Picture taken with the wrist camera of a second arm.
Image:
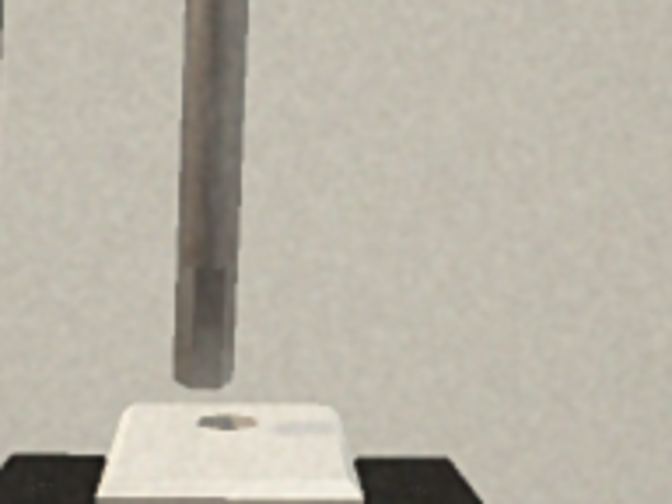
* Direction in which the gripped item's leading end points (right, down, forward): [-0.04, 0.98, 0.17]
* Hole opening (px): [228, 422]
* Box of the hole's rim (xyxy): [198, 414, 257, 430]
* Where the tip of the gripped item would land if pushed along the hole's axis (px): [202, 433]
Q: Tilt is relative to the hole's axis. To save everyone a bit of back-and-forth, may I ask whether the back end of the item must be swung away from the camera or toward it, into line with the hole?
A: Away
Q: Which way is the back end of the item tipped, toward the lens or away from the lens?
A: Toward the lens
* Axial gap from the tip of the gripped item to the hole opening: 4.1 mm
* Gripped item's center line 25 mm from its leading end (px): [214, 72]
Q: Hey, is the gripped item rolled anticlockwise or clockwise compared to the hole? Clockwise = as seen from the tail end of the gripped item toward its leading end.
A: Clockwise
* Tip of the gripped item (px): [202, 382]
